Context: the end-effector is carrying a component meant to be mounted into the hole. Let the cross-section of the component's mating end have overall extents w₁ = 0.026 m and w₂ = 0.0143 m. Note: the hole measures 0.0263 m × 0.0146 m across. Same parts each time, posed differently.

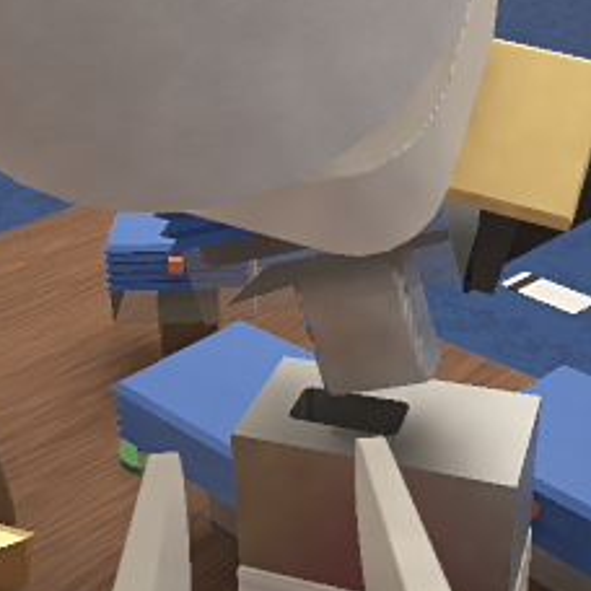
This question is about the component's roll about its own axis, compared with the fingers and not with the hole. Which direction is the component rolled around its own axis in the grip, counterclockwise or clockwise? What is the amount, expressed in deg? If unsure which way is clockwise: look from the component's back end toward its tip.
clockwise, 3°

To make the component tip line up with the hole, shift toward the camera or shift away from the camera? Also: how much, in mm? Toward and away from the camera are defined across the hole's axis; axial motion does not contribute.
toward, 2 mm

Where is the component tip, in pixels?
x=384, y=377

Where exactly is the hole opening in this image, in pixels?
x=349, y=410

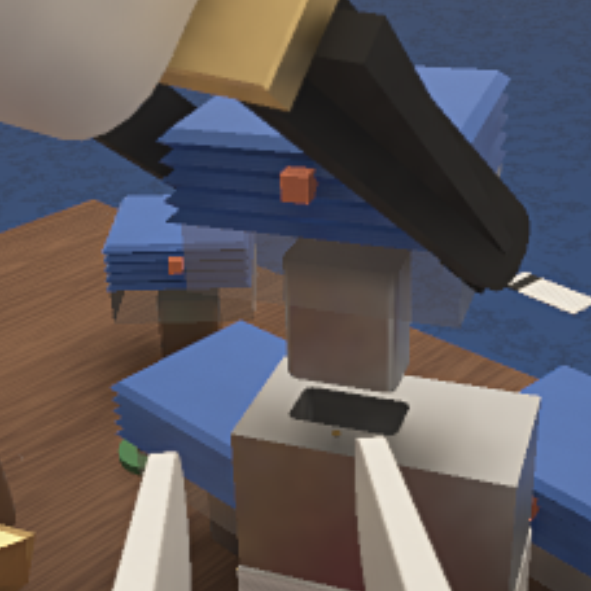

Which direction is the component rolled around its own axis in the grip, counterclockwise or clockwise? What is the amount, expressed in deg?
counterclockwise, 20°

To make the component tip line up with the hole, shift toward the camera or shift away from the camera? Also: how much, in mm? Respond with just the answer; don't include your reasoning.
0 mm

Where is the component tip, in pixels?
x=348, y=370

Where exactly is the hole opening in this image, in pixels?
x=349, y=410

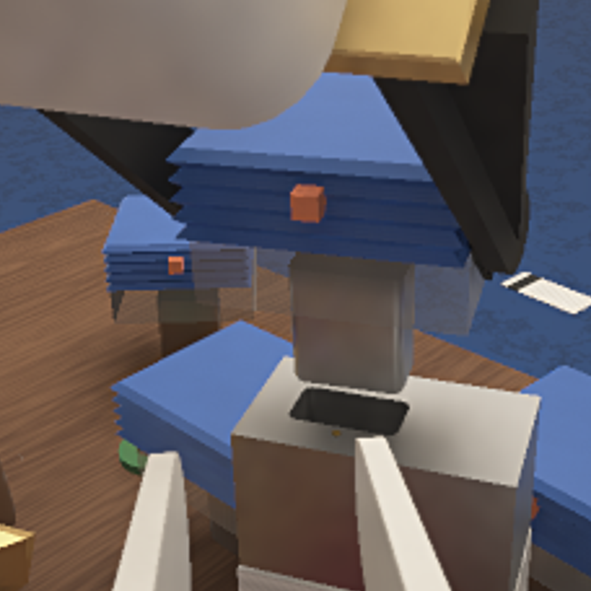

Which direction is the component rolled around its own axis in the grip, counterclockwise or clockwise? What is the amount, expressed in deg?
counterclockwise, 8°

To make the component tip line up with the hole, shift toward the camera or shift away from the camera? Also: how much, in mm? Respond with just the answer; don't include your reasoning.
toward, 4 mm

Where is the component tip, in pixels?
x=354, y=371

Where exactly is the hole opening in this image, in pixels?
x=349, y=410

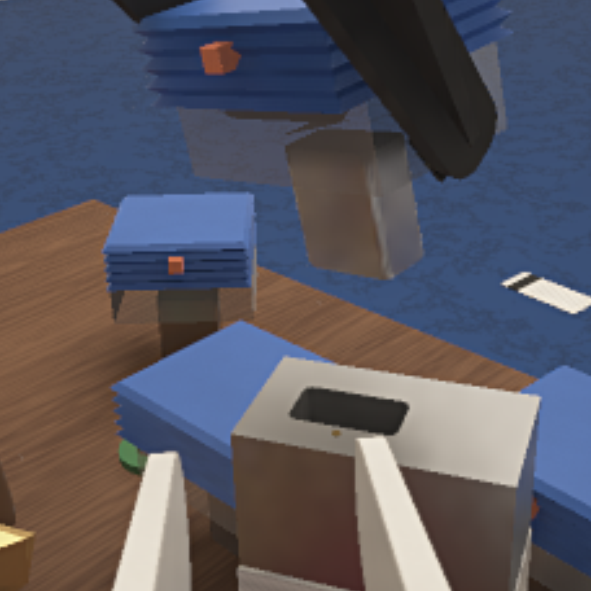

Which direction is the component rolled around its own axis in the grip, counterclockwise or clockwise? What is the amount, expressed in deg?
clockwise, 2°

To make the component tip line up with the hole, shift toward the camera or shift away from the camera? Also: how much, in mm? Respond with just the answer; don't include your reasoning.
toward, 14 mm

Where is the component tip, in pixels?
x=366, y=261

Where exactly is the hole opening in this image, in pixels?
x=349, y=410

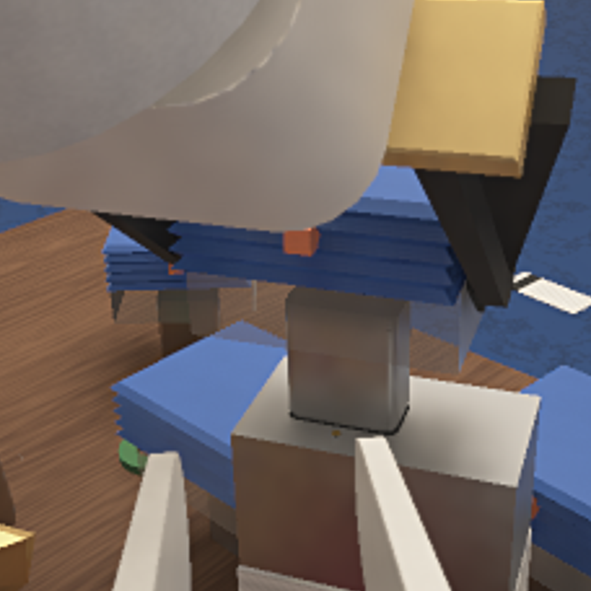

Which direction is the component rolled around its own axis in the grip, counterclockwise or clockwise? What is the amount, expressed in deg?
0°

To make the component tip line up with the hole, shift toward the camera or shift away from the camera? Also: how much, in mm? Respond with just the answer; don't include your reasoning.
0 mm

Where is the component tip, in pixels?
x=349, y=408

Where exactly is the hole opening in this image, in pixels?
x=349, y=410

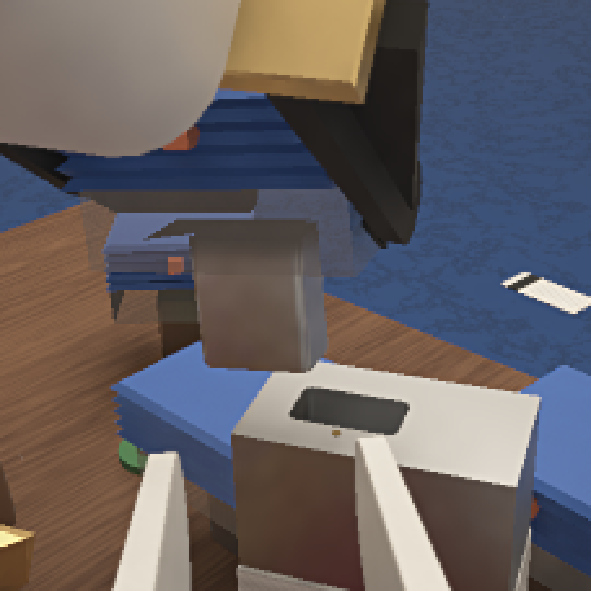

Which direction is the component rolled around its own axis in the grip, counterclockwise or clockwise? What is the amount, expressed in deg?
clockwise, 1°

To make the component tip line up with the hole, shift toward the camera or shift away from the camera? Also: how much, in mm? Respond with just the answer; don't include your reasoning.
away, 4 mm

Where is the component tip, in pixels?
x=266, y=358

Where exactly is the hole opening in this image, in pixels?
x=349, y=410

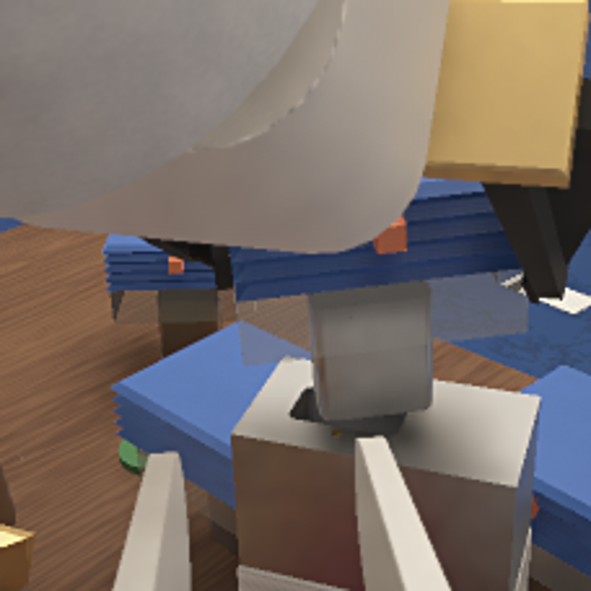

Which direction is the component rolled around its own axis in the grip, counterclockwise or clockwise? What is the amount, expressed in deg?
counterclockwise, 26°

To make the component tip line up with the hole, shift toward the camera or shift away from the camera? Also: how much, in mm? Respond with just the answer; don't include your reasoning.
away, 1 mm

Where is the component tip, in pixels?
x=372, y=398

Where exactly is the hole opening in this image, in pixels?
x=349, y=410

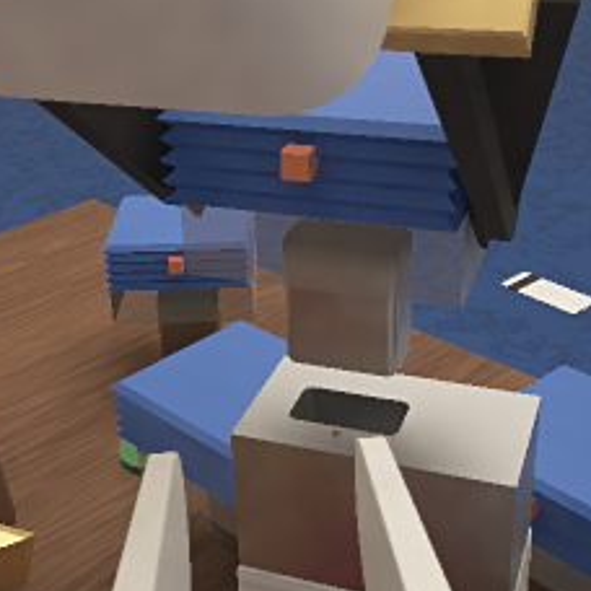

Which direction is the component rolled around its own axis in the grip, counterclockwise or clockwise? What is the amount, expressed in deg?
0°

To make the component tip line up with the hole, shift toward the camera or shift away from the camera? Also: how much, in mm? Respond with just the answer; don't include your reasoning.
0 mm

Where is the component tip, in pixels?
x=348, y=354

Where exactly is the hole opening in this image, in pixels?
x=349, y=410
